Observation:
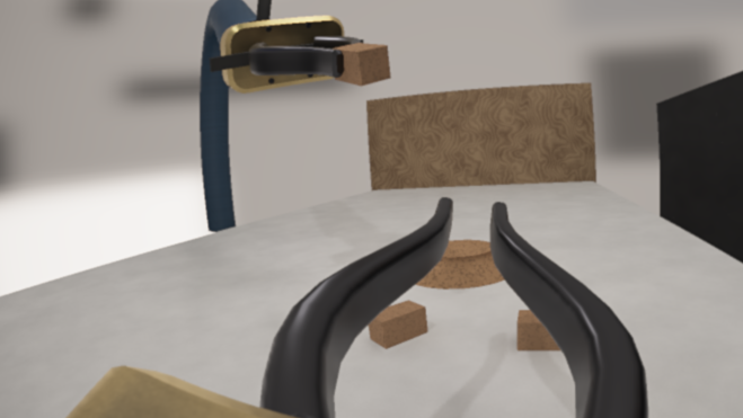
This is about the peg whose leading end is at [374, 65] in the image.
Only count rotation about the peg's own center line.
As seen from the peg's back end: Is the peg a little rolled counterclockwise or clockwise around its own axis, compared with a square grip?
Clockwise

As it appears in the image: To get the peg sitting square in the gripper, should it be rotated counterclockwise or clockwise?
Clockwise

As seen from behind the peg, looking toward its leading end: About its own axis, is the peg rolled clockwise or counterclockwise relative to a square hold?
Clockwise
